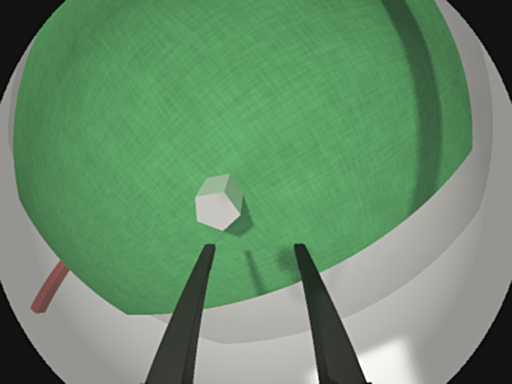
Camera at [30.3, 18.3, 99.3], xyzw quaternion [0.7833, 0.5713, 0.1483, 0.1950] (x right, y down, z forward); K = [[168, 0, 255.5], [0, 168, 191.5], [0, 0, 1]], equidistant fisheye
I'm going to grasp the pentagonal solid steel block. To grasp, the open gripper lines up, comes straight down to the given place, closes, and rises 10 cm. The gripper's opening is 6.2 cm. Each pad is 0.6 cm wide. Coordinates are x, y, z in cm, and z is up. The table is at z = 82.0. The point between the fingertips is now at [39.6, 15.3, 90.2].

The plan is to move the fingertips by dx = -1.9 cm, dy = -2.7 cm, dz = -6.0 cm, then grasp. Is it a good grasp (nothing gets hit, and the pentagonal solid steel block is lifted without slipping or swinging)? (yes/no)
yes

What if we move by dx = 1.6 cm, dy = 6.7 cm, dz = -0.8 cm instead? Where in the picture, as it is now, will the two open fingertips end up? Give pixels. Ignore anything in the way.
[301, 233] and [363, 228]

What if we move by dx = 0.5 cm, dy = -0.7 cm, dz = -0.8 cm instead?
[213, 244] and [285, 244]

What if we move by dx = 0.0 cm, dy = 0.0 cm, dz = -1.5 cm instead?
[218, 233] and [290, 232]

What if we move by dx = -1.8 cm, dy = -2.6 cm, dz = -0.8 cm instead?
[180, 229] and [255, 231]
